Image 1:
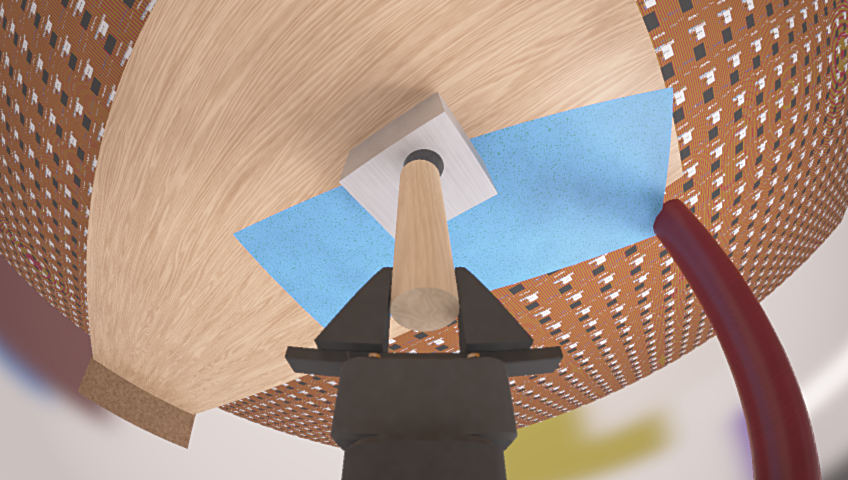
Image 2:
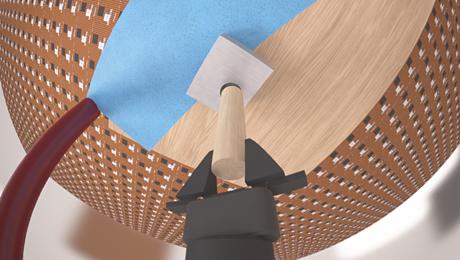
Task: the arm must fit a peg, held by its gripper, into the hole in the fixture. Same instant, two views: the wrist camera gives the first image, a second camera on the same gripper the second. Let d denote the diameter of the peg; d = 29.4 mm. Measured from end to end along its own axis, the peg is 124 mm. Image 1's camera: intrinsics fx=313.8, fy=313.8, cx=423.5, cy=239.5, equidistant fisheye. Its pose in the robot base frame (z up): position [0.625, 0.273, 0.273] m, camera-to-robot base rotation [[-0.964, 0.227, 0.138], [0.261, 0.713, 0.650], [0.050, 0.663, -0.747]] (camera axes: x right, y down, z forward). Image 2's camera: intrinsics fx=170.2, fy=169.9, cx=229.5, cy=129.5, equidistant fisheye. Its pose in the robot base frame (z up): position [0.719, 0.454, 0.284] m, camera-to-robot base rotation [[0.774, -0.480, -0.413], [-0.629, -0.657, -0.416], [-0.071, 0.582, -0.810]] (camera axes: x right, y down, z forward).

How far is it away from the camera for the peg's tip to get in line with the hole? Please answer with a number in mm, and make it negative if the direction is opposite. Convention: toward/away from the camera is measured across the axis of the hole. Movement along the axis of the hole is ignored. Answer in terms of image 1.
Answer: -0.6
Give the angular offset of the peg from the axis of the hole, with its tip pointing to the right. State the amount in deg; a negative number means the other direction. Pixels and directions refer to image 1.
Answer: 1
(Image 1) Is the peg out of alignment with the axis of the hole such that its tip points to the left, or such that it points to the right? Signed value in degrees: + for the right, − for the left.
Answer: 1
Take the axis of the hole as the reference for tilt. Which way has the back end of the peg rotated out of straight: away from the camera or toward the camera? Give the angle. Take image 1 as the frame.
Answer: Toward the camera, 4°
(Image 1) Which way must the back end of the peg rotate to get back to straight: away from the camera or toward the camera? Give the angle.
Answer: Away from the camera, 4°
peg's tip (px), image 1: (419, 177)
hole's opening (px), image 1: (423, 167)
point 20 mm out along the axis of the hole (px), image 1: (424, 180)
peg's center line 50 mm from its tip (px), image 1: (421, 214)
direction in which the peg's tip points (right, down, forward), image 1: [-0.03, -0.61, 0.79]
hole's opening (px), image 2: (230, 93)
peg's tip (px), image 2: (232, 95)
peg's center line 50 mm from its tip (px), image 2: (231, 116)
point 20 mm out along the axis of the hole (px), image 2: (229, 98)
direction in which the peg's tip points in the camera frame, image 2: [0.02, -0.63, 0.78]
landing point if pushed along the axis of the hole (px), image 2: (232, 91)
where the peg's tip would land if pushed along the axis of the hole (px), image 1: (419, 168)
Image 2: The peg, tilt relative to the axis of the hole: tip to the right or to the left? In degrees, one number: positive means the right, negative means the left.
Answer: -3
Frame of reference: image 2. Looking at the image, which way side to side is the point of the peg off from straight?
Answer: Left
